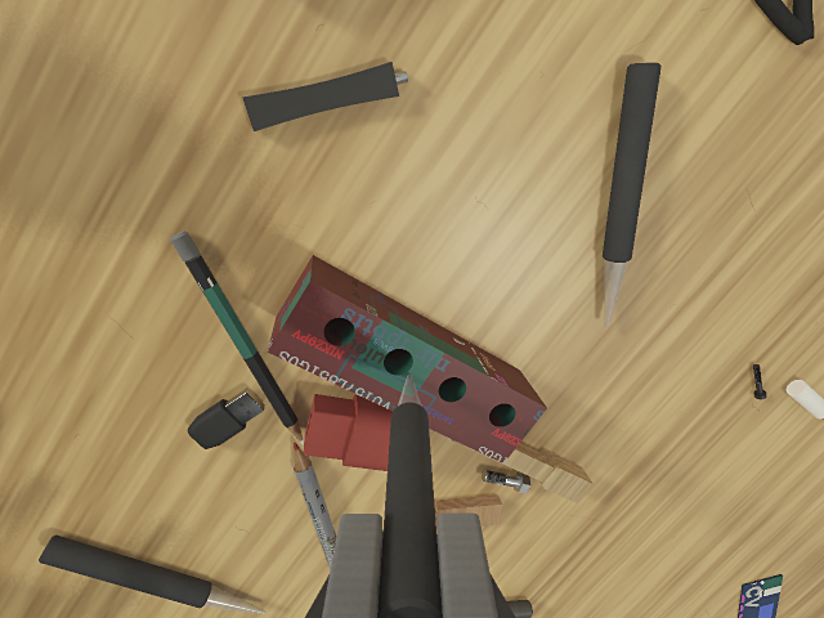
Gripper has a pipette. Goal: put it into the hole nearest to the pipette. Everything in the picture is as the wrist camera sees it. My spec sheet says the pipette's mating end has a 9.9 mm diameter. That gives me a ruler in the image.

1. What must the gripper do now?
Swing the pipette's rear end 7° to the right and 7° away from the viewer, pivoting on its tip. Move the pipette 2.6 mm to the left and 7.4 mm toward the viewer. Then guide it straight in.
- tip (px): (409, 376)
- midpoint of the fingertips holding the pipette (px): (409, 534)
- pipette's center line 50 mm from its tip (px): (409, 447)
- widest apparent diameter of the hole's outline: 30 px
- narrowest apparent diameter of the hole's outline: 26 px
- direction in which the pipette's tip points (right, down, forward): [-0.01, -0.29, 0.96]
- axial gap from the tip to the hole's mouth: 0.3 mm
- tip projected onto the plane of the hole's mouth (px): (409, 376)
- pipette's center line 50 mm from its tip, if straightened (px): (434, 458)
